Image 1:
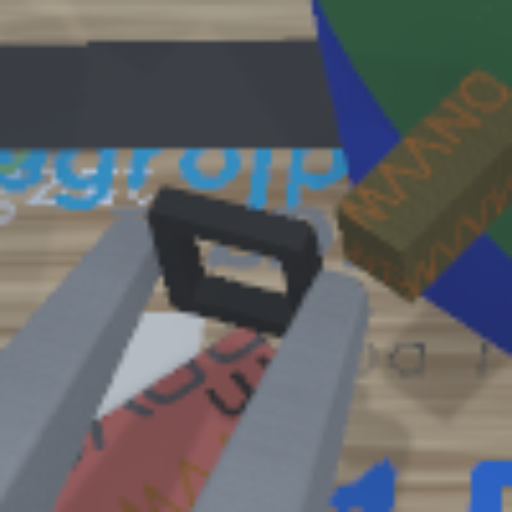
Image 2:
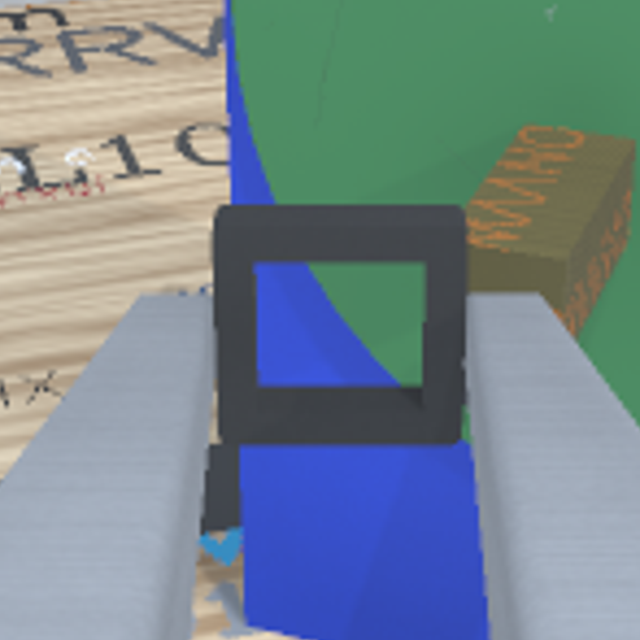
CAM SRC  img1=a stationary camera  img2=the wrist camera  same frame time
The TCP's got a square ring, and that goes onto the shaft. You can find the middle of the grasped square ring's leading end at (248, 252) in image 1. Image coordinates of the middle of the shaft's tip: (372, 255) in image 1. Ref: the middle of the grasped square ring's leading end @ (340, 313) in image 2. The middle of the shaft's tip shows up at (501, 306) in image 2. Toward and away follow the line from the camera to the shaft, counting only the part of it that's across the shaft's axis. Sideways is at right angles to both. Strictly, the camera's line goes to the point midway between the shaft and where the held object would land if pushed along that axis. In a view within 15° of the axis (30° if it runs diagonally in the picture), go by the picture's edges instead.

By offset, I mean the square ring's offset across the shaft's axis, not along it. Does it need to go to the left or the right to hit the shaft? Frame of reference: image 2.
right
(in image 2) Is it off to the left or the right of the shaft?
left
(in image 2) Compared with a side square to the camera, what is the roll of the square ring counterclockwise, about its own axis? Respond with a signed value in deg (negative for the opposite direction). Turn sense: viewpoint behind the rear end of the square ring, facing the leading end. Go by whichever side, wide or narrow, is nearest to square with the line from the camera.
0
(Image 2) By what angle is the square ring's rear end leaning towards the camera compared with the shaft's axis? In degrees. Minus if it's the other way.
11
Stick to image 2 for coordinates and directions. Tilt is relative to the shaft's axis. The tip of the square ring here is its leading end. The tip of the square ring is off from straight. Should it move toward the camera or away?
toward
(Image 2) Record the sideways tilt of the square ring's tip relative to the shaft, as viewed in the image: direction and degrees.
Left, 17°
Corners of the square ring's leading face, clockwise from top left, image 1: (159, 182), (315, 222), (336, 321), (184, 281)
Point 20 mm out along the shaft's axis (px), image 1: (266, 361)
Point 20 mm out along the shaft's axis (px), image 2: (432, 418)
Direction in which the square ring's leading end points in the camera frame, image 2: [0.00, -0.46, 0.89]
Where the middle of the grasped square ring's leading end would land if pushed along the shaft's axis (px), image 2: (379, 261)
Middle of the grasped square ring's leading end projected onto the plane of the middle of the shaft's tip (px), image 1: (303, 199)
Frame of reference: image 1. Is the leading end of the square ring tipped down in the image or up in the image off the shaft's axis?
Up
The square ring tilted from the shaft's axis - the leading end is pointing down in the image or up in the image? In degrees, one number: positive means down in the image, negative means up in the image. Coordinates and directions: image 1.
-17
